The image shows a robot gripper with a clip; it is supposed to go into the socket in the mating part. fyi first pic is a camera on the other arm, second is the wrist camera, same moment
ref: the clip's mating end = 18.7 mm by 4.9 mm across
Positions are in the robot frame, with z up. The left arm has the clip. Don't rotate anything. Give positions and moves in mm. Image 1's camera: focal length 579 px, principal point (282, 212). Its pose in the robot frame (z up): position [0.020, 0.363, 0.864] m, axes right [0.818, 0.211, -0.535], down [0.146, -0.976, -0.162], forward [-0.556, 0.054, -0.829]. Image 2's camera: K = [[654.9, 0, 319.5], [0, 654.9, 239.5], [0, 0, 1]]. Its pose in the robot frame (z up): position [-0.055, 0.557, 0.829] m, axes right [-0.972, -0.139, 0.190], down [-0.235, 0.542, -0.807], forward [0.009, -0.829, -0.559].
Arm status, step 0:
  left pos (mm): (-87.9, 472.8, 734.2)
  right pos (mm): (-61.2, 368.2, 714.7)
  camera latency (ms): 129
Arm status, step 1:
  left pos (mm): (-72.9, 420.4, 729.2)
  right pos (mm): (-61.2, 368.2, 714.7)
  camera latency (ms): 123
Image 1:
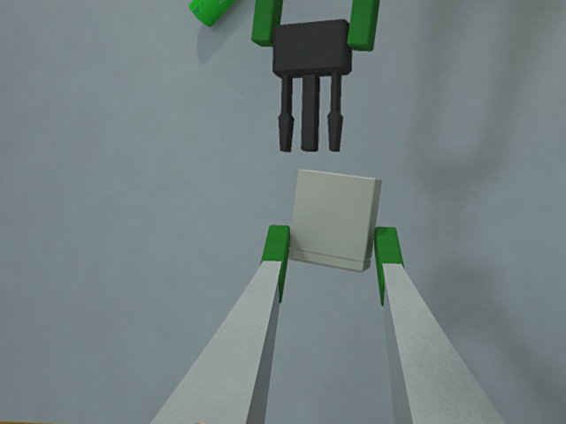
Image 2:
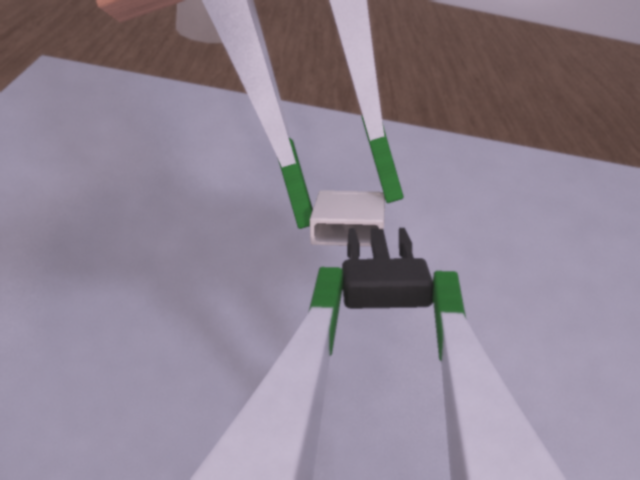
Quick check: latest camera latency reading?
123 ms
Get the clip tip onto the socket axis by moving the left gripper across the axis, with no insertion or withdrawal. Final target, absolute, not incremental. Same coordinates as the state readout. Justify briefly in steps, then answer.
Now at (-72.9, 420.4, 729.2)
Move by (8.8, 0.6, -4.0)
x: -72.9 + 8.8 = -64.1
y: 420.4 + 0.6 = 421.0
z: 729.2 - 4.0 = 725.2
Answer: (-64.1, 421.0, 725.2)
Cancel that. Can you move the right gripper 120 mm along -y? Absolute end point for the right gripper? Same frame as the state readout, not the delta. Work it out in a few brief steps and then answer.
Now at (-61.2, 368.2, 714.7)
Move by (0.0, -120.0, 0.0)
x: -61.2 + 0.0 = -61.2
y: 368.2 - 120.0 = 248.2
z: 714.7 + 0.0 = 714.7
Answer: (-61.2, 248.2, 714.7)
